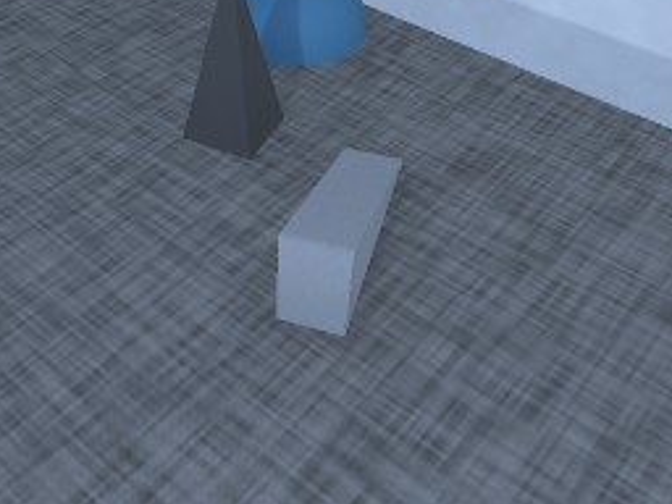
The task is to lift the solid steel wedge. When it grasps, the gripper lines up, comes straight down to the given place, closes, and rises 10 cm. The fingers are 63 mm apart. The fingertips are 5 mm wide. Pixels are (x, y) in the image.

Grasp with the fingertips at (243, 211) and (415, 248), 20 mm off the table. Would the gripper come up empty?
No
